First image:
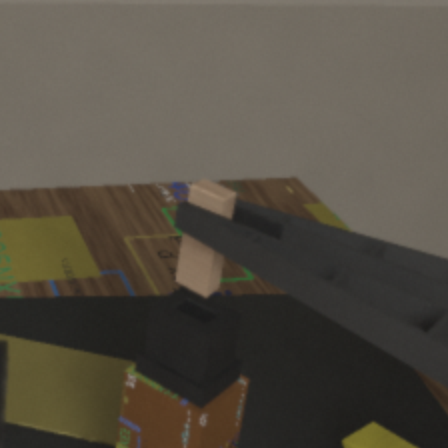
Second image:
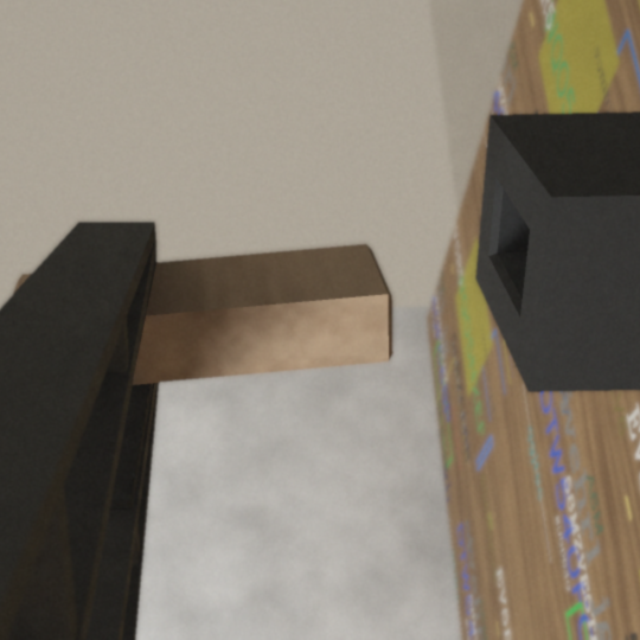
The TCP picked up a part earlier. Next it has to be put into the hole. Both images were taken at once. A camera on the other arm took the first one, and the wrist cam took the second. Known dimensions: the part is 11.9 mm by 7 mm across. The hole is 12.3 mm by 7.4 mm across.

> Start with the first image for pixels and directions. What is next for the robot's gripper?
Swing the part's rear end 4 degrees away from the camera, pivoting on its tip. Move the part 0.9 mm right and 5.1 mm away from the camera. Then push it straight in.
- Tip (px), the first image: [196, 285]
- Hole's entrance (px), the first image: [196, 310]
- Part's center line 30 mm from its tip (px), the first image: [210, 205]
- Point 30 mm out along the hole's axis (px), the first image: [207, 229]
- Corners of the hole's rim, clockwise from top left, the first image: [174, 306], [187, 298], [218, 313], [205, 322]
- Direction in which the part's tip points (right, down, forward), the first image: [-0.08, 0.87, 0.48]
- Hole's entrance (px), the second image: [507, 244]
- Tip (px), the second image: [382, 299]
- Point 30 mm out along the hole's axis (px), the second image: [197, 249]
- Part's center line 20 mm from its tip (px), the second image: [177, 318]
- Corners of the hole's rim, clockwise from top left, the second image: [496, 185], [527, 233], [519, 307], [490, 253]
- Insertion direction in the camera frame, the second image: [1.00, -0.02, -0.01]
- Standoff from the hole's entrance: 12.1 mm
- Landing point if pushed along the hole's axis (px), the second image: [507, 297]
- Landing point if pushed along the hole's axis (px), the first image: [192, 318]
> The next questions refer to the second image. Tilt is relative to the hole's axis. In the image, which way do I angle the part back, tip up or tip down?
Tip down
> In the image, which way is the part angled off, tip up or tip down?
Tip up
